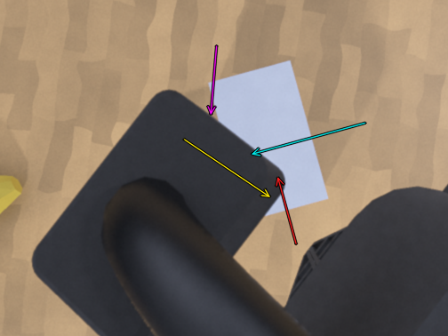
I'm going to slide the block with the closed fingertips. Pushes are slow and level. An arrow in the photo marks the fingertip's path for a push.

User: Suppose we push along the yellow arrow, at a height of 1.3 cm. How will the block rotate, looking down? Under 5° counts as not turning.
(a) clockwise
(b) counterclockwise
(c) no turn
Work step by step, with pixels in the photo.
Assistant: The push goes from [184, 139] to [269, 196].
In the photo, it goes mostly right.
The center of mass is at [267, 140].
The push's line passes below the center of mass.
Pushing right, below the center of mass, turns it counterclockwise.
Answer: b
